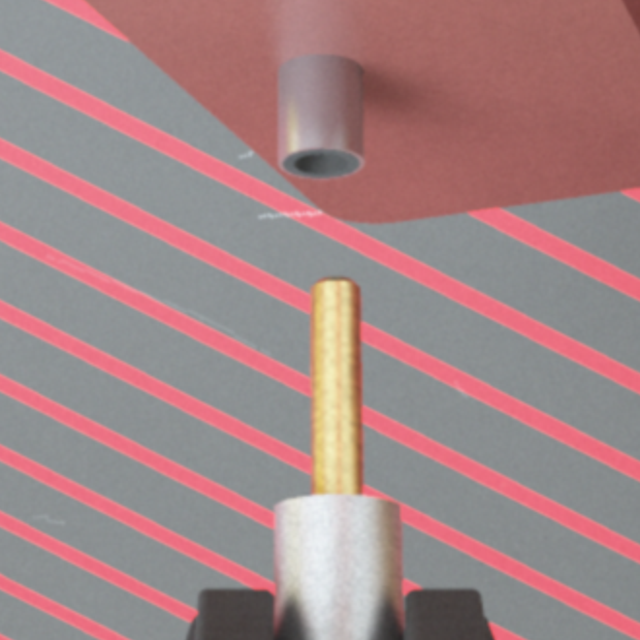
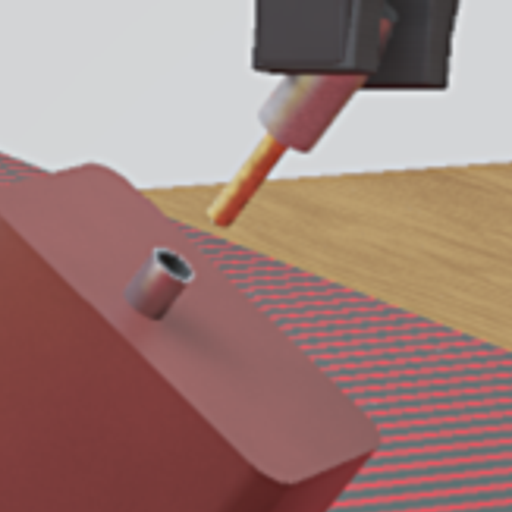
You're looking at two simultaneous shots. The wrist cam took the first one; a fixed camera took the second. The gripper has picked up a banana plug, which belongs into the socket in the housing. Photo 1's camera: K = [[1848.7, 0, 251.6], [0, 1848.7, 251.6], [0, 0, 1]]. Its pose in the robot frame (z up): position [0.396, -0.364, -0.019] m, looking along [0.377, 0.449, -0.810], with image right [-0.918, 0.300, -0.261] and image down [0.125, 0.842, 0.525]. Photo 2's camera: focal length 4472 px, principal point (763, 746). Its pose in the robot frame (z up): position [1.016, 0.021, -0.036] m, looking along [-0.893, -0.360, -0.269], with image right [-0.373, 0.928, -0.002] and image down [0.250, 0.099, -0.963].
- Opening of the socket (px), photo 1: (321, 163)
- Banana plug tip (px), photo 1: (335, 281)
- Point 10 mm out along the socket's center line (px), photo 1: (322, 282)
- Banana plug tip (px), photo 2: (217, 220)
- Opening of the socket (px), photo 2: (173, 264)
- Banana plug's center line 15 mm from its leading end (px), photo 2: (273, 145)
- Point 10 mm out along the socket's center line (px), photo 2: (210, 214)
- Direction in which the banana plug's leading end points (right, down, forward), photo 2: [-0.60, 0.67, 0.44]
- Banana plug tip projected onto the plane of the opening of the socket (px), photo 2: (181, 268)
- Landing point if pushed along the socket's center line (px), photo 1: (334, 167)
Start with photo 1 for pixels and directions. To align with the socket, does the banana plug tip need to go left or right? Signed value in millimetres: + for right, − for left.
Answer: -1.1
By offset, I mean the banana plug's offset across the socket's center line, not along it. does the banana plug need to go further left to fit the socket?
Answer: yes
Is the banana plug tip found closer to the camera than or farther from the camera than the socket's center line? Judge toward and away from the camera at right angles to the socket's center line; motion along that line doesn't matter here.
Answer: Farther
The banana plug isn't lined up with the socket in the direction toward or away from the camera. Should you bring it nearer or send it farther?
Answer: Nearer
